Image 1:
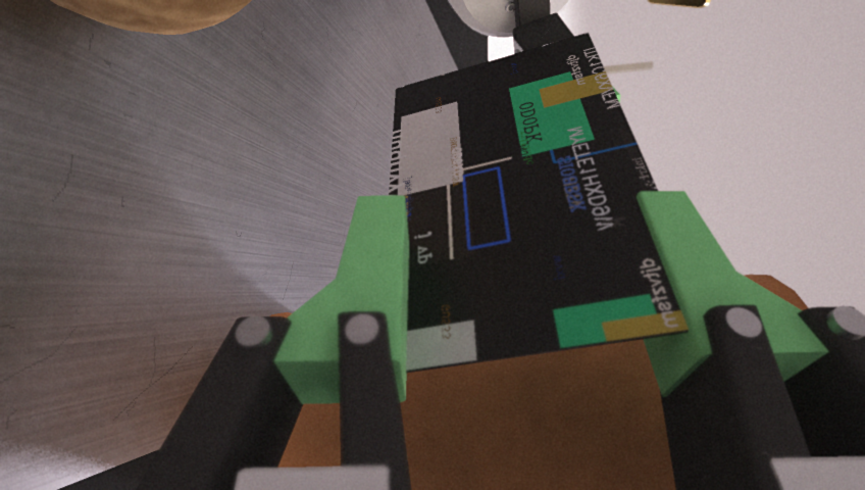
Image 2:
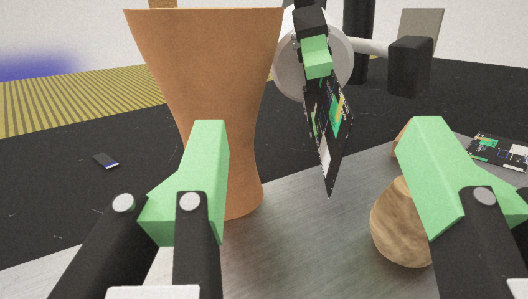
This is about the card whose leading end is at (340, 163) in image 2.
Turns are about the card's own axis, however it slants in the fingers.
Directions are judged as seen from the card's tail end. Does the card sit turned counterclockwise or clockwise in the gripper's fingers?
counterclockwise
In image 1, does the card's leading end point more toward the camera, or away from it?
away
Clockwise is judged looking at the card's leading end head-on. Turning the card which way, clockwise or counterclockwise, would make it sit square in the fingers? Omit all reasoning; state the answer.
counterclockwise
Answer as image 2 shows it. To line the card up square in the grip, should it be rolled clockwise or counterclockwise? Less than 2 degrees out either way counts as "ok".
counterclockwise
